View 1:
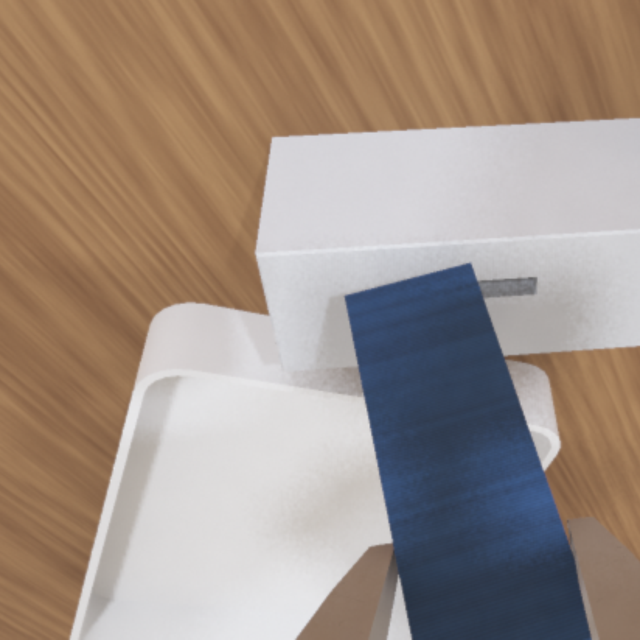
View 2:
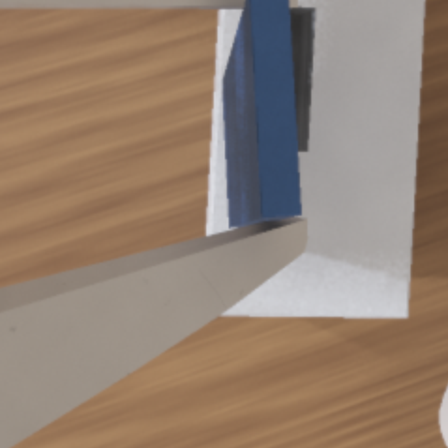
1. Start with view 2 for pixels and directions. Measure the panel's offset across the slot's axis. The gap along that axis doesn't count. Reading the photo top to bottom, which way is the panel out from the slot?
Toward the bottom
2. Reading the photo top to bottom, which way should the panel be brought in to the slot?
Toward the top
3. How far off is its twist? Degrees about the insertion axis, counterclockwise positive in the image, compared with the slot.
+6
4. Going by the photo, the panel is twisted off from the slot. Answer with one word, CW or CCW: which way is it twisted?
CCW
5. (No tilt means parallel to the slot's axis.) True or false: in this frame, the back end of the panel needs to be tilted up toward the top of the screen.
False
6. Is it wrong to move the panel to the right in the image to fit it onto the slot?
No
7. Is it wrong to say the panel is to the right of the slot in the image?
Yes
